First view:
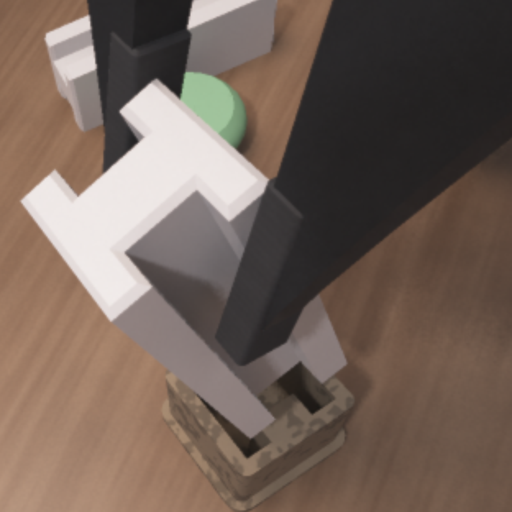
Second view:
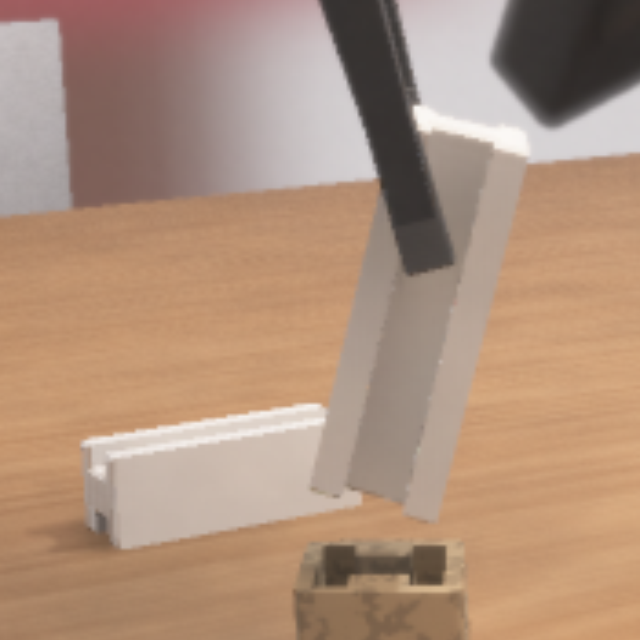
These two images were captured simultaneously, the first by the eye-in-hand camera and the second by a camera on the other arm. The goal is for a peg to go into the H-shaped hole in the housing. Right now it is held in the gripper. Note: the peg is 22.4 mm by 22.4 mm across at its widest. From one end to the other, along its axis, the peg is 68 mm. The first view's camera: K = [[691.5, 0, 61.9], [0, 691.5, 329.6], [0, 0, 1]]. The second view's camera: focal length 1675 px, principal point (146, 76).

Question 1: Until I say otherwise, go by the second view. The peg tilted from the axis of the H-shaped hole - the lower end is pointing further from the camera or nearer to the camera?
Further
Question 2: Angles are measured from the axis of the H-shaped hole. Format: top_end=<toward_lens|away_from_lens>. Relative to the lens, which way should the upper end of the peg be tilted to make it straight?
top_end=away_from_lens
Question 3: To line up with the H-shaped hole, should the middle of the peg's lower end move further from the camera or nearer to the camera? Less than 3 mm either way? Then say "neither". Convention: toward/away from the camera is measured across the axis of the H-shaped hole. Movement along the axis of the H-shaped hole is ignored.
neither
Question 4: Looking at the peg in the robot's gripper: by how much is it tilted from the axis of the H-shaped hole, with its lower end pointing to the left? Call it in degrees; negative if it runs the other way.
17
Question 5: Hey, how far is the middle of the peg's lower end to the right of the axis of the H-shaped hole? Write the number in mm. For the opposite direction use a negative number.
0.0
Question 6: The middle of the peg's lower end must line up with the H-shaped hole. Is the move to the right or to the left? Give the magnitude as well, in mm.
0.0 mm
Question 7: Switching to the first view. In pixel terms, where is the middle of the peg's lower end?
(261, 360)
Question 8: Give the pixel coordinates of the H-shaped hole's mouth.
(256, 386)
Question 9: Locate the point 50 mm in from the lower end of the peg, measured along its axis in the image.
(180, 253)
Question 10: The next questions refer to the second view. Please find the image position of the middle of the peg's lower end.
(375, 487)
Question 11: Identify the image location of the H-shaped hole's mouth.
(381, 565)
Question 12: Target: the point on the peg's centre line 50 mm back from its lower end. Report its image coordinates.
(440, 222)
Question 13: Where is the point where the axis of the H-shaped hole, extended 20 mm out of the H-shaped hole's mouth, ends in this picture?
(373, 454)
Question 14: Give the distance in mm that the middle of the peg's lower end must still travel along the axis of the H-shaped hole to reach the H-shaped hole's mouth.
14.0 mm
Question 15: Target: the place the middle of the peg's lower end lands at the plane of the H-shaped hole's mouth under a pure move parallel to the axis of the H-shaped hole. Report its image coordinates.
(380, 565)
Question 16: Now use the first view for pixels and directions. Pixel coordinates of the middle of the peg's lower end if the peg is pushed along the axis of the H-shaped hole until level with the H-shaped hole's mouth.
(256, 386)
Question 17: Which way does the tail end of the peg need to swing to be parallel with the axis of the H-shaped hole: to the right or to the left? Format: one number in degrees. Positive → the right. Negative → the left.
15
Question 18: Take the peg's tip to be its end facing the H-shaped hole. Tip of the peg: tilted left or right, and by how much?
Right by 15°
